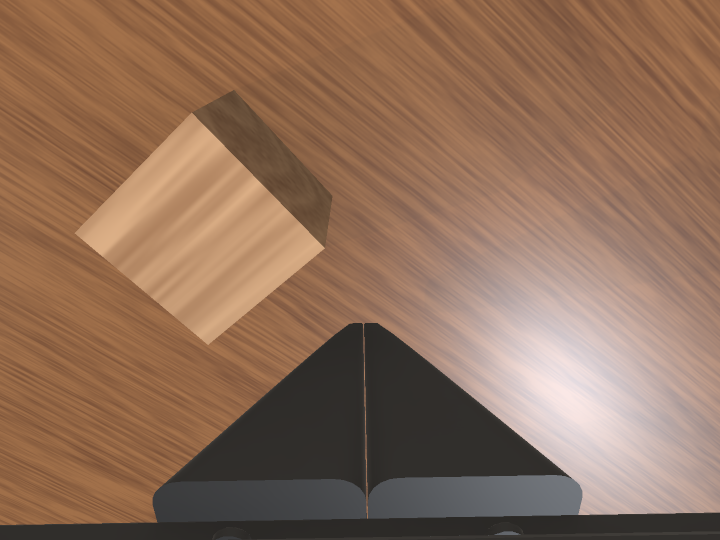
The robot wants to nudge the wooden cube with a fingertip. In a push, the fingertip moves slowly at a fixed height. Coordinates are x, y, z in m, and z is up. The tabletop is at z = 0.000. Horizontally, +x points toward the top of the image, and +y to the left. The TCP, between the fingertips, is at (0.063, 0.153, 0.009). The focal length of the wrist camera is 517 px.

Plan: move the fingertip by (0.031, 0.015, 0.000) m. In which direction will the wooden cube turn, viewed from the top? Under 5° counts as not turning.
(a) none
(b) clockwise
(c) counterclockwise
c
